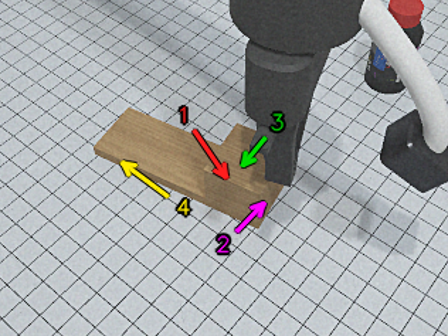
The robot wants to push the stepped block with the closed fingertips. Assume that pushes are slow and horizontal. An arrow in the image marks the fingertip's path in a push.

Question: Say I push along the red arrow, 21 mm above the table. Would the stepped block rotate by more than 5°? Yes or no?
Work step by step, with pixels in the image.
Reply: The push goes from (194, 131) to (226, 176).
In the image, it goes mostly down.
The center of mass is at (218, 167).
The push's line passes through the center of mass.
Pushing down, through the center of mass, slides it with almost no turn.
Answer: No
